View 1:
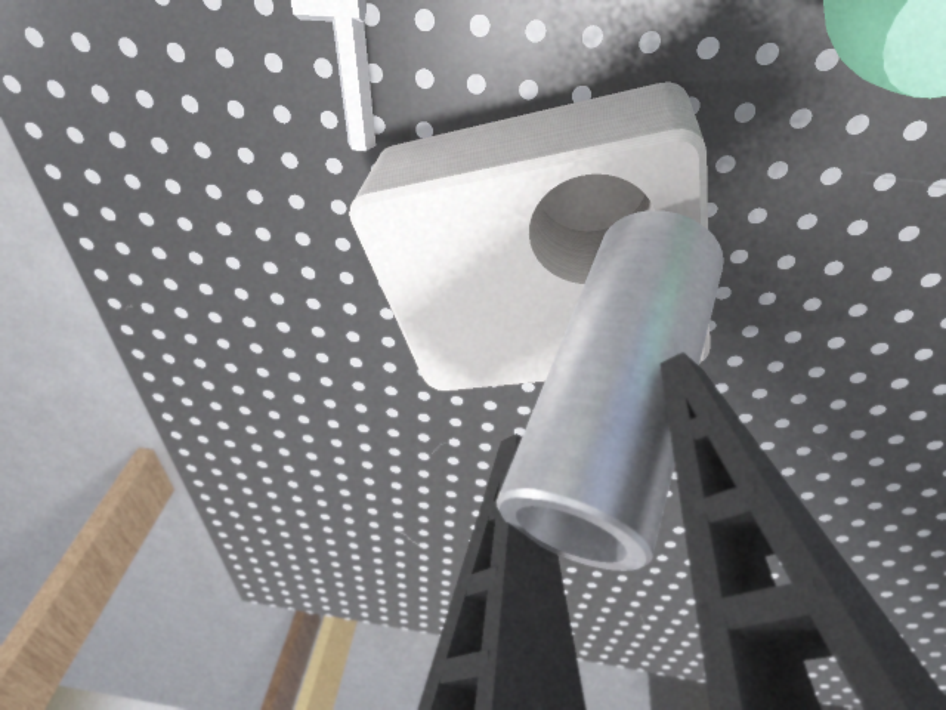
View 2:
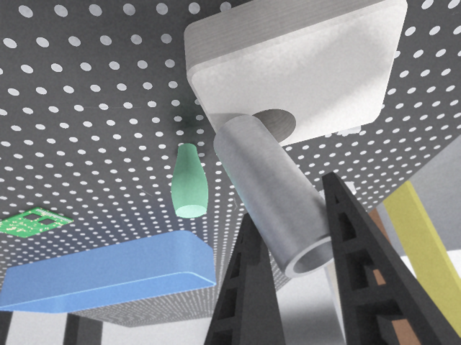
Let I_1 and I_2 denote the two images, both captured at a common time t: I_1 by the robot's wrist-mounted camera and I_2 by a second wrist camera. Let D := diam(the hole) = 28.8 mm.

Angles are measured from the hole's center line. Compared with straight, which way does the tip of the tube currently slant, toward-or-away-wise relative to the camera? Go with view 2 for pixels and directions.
Away from the camera

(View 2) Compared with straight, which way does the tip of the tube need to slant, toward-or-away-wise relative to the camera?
Toward the camera

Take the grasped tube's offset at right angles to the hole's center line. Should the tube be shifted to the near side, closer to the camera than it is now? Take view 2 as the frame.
No

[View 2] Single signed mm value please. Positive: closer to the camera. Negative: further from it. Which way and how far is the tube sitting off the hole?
5

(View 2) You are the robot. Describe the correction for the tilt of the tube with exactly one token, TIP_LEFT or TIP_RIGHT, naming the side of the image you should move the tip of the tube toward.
TIP_RIGHT

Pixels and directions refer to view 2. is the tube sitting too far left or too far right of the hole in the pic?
too far left

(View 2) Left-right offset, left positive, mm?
14 mm
